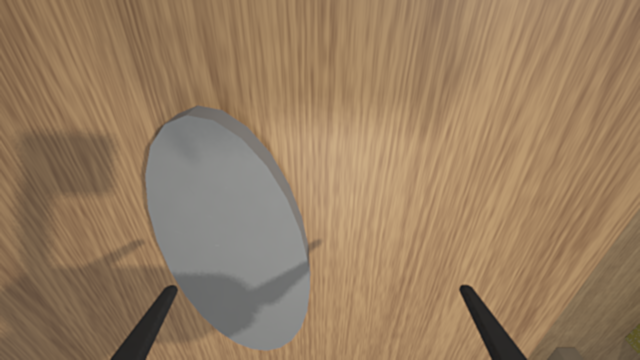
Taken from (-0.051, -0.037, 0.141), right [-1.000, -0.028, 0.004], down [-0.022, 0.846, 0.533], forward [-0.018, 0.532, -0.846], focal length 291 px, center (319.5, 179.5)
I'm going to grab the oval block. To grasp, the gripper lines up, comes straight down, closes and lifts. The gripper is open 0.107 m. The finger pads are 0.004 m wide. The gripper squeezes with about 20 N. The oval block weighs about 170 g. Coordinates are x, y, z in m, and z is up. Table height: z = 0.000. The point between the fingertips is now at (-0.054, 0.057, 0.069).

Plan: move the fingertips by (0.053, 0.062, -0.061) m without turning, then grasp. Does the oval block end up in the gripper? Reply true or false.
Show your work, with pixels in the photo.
Open fingertips: (156, 269) and (316, 269)
Their height above the table: 0.008 m
Way in: clear.
The fingers overlap it by 0.006 m from their tips.
Width at the pads: 0.087 m
Once gripped, the pads press on it about 5° from head-on.
Weight: about 170 g
Center of mass: (240, 258), 0.010 m horizontally from the middle of where it's gripped
The pads can hold that.
Answer: true
